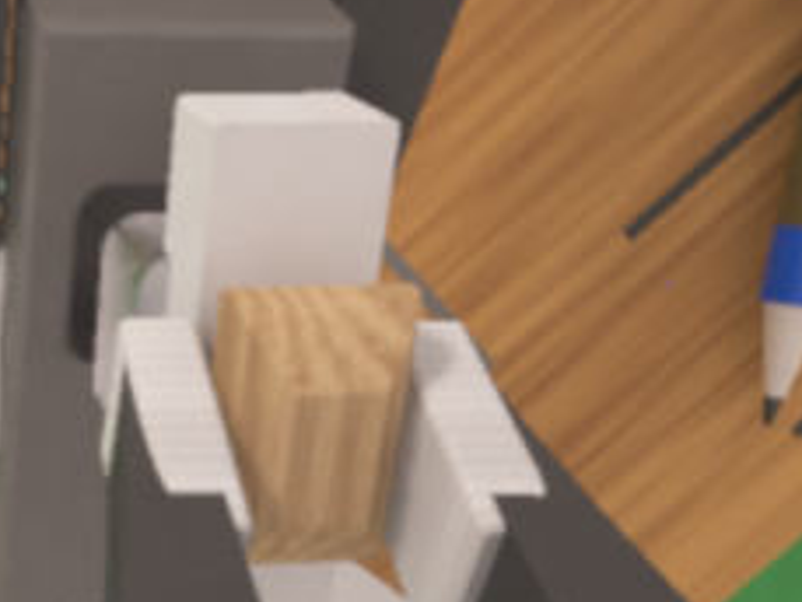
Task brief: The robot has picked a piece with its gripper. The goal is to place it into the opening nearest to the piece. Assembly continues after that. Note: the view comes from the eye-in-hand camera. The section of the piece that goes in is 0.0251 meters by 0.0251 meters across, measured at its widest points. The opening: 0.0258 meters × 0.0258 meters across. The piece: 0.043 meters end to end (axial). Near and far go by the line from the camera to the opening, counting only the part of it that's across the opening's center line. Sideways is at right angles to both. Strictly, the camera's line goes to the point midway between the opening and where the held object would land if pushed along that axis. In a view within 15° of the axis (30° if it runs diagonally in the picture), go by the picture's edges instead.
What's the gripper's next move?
Tilt the piece's tail end 8 degrees to the left and 4 degrees further from the camera, pivoting on its leading end. Shift the piece 1 mm to the left and 2 mm further from the camera. Then push it straight in.
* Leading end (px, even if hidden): (197, 309)
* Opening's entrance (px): (173, 282)
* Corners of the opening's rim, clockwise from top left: (82, 187), (289, 190), (258, 371), (65, 368)
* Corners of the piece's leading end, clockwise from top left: (107, 216), (304, 212), (281, 397), (94, 403)
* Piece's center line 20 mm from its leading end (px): (251, 371)
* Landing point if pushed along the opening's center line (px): (179, 267)
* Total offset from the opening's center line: 2 mm
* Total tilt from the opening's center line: 9 degrees
